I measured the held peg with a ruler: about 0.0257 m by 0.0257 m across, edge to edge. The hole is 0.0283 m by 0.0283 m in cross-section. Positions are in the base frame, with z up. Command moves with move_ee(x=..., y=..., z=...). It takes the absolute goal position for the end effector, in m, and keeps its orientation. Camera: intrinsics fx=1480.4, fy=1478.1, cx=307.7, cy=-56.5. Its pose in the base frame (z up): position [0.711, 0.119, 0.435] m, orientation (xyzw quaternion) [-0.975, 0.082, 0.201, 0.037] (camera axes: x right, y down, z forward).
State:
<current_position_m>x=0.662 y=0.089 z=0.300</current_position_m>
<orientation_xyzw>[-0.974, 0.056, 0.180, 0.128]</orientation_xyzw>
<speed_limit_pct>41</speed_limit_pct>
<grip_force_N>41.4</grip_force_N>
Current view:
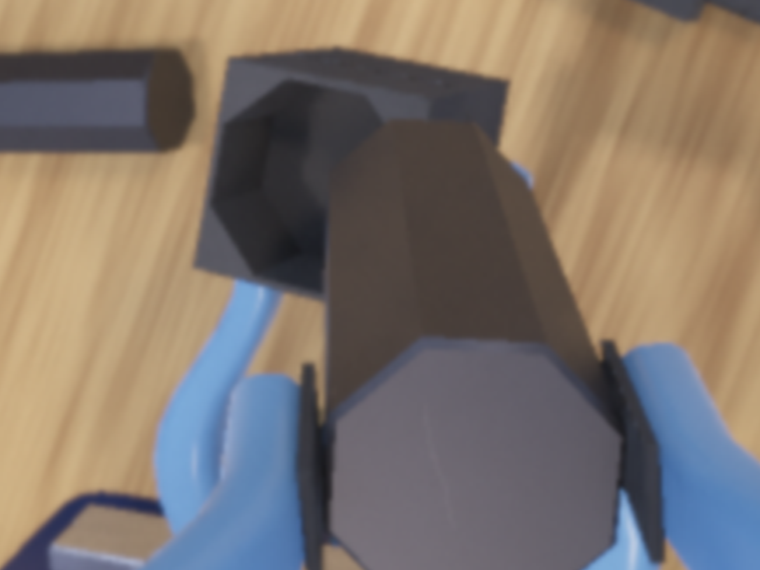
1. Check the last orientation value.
[-0.974, 0.056, 0.180, 0.128]
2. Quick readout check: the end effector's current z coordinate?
0.300 m
